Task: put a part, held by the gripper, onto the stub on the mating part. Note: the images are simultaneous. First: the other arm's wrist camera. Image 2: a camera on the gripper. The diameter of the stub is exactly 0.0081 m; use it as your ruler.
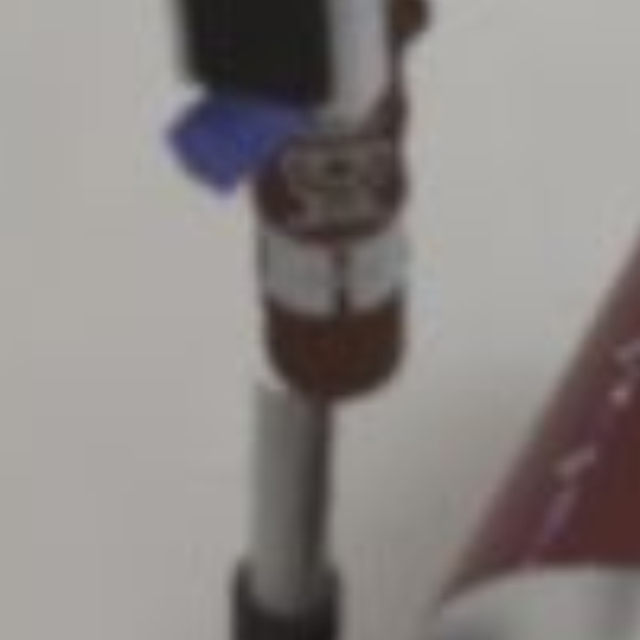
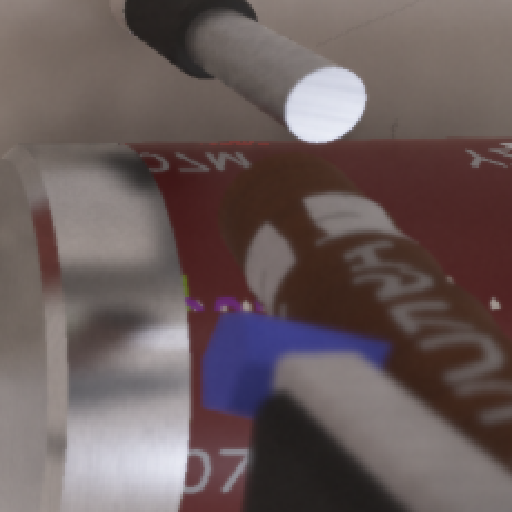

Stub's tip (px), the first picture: [296, 361]
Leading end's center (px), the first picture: [334, 349]
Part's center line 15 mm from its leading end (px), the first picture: [330, 234]
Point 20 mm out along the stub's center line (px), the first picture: [302, 200]
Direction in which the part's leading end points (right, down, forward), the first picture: [0.10, 0.68, 0.72]
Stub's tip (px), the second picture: [325, 105]
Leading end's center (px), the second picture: [283, 211]
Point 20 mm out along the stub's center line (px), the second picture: [428, 169]
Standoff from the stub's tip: 11.8 mm
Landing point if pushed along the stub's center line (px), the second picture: [238, 170]
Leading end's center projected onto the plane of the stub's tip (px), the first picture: [329, 442]
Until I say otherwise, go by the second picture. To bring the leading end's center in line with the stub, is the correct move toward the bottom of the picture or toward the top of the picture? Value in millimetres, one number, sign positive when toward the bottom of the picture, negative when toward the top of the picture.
-7.3
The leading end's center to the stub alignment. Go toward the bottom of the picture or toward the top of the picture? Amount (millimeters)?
Up, 7.3 mm
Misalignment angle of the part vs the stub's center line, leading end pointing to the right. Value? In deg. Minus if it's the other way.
7
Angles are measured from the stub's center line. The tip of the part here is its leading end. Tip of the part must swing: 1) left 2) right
1
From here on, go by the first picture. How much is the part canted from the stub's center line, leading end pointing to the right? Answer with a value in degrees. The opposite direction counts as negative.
3
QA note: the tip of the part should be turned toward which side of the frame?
Left
